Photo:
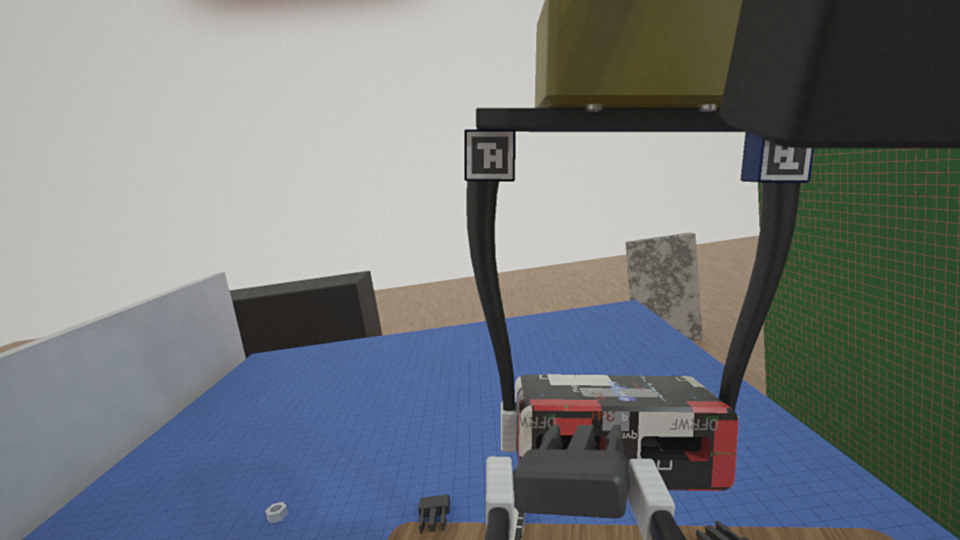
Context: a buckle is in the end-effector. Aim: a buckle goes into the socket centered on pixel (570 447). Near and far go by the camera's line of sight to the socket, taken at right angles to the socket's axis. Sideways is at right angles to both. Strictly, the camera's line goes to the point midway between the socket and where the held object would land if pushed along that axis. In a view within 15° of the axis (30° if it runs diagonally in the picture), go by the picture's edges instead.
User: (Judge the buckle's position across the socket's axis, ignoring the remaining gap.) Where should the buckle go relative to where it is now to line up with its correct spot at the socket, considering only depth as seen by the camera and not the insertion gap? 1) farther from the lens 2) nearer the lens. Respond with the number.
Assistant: 1
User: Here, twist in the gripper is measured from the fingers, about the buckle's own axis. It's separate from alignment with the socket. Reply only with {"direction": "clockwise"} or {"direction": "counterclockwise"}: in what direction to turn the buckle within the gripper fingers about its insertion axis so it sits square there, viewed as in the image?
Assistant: {"direction": "clockwise"}
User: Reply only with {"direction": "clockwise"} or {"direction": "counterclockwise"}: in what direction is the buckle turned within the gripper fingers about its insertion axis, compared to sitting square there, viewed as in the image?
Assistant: {"direction": "counterclockwise"}
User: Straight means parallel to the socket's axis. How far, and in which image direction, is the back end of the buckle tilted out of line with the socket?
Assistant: 17° to the left
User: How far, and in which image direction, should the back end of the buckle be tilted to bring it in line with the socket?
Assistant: 17° to the right
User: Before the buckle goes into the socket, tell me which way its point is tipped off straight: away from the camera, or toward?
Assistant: Away
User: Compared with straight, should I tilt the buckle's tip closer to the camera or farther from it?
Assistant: Closer to the camera.
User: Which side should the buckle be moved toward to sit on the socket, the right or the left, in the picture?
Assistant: left
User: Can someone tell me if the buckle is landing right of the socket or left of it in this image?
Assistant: It's landing right of it.
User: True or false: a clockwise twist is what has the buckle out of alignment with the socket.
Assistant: False
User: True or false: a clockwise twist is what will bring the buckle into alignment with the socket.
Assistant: True
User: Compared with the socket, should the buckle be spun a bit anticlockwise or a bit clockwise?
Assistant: clockwise
